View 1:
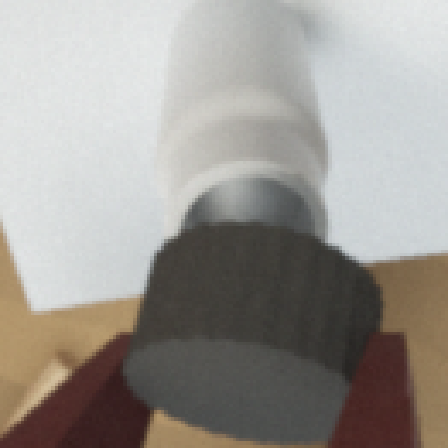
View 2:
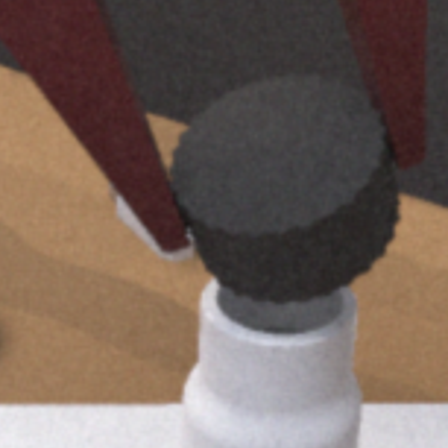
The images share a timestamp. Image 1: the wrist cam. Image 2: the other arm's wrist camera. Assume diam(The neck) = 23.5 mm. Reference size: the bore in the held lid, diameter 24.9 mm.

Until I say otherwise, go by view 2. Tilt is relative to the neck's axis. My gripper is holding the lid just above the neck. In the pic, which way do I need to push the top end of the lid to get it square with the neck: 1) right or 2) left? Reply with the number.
1
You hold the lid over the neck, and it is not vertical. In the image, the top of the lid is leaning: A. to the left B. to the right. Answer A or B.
A
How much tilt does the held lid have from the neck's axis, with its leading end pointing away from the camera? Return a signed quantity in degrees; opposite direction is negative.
20.8
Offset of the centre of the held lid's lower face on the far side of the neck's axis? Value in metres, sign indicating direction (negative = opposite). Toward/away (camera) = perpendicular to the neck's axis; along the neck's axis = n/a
0.0007
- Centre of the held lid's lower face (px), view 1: (266, 290)
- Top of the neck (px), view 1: (247, 235)
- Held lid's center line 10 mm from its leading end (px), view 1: (252, 361)
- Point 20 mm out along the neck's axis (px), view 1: (256, 331)
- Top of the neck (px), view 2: (280, 298)
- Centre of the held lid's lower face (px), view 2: (298, 220)
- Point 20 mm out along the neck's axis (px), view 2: (288, 179)
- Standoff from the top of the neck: 0.0132 m
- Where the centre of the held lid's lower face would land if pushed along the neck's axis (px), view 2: (292, 297)
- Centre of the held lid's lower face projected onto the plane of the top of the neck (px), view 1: (259, 230)
